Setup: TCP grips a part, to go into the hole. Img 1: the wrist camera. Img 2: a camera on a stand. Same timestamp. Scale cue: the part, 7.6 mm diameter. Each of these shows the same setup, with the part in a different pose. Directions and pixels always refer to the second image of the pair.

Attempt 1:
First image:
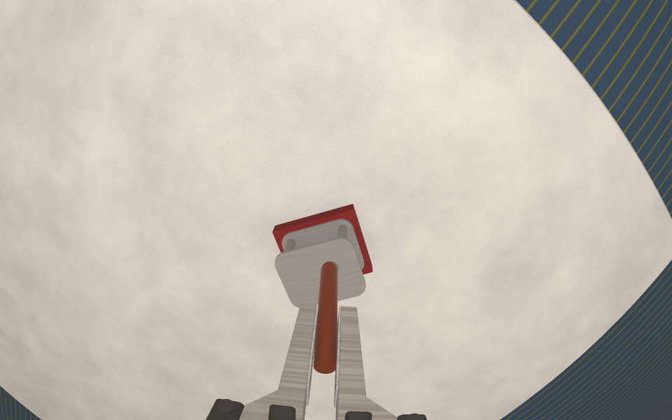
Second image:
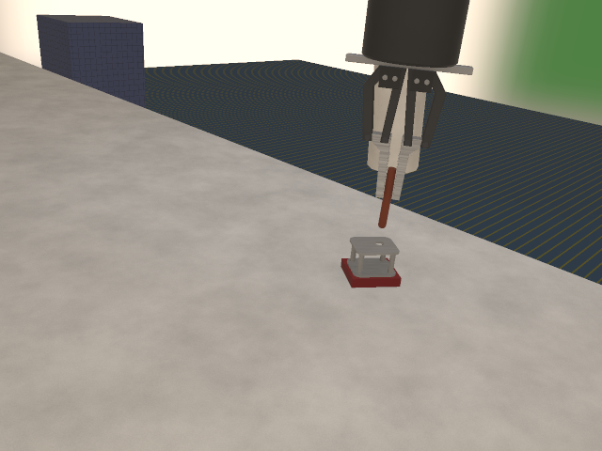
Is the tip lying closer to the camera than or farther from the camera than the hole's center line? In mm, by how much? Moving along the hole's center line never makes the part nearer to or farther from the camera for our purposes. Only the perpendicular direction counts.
9 mm farther
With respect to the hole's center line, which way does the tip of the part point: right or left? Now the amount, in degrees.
1.3° left
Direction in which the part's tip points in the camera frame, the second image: [-0.09, 0.88, 0.46]

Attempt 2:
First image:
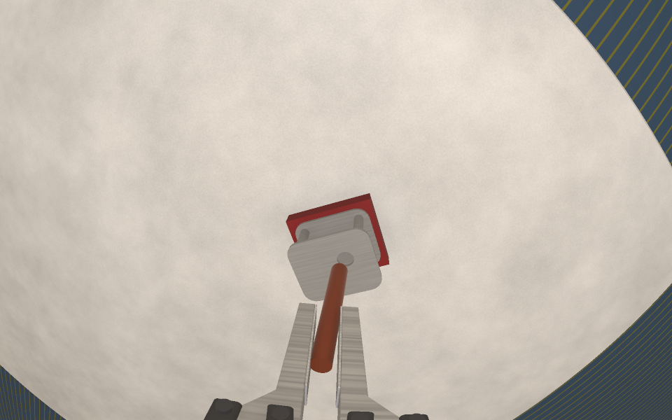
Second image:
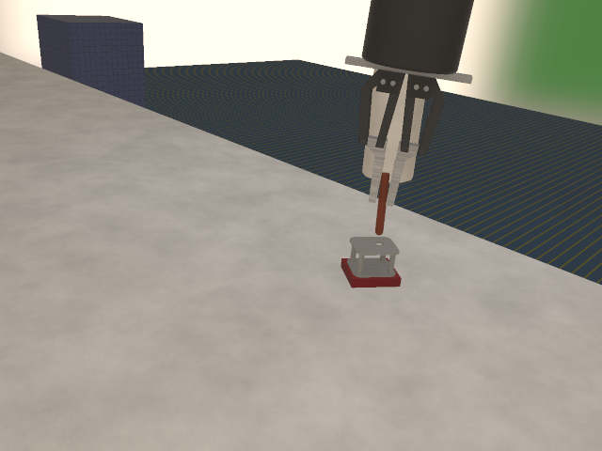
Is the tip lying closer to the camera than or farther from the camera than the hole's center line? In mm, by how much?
1 mm farther
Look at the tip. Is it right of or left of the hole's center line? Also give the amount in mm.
2 mm left
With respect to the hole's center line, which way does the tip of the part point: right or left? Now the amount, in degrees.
2.2° right
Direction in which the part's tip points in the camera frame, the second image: [-0.04, 0.91, 0.42]
